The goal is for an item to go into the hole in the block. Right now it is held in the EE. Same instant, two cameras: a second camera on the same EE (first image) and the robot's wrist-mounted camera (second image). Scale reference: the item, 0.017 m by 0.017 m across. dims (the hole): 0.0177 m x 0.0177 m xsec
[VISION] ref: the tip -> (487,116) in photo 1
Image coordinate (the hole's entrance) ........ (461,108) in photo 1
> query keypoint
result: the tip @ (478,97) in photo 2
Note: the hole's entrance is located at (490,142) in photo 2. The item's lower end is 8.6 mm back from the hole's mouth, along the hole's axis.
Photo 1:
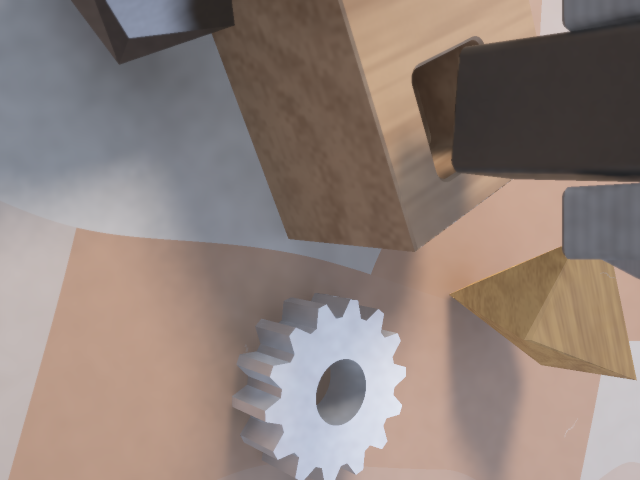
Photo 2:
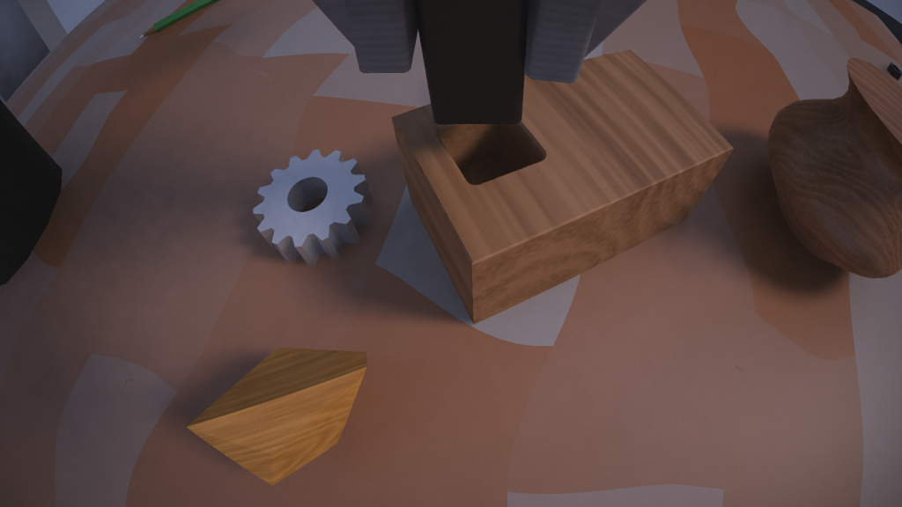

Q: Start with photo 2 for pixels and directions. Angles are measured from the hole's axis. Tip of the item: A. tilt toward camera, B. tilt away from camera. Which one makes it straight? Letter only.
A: A

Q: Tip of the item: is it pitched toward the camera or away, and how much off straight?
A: Away, 2°

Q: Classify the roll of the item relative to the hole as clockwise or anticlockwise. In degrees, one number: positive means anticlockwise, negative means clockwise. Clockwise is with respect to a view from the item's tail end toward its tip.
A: -28

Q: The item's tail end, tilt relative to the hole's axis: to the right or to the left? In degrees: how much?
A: 1° left

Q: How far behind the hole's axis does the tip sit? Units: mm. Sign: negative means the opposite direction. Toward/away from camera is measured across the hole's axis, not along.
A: 4.6

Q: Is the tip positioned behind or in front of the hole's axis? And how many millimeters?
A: 4.6 mm behind

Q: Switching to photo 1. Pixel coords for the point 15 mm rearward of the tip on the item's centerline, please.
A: (586,111)

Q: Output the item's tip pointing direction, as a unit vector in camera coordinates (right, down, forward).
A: [-0.67, -0.09, 0.73]

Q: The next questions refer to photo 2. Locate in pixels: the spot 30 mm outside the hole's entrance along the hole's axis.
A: (491,17)

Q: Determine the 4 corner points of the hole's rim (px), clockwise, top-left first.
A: (435,129), (506,106), (547,156), (470,185)

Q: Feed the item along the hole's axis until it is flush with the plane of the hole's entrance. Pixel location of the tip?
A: (478,127)

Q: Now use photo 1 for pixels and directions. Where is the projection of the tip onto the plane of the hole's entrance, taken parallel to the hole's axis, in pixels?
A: (441,120)

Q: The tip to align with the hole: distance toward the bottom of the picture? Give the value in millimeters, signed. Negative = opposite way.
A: -1.6

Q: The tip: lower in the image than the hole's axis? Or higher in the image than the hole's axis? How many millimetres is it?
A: 1.6 mm lower
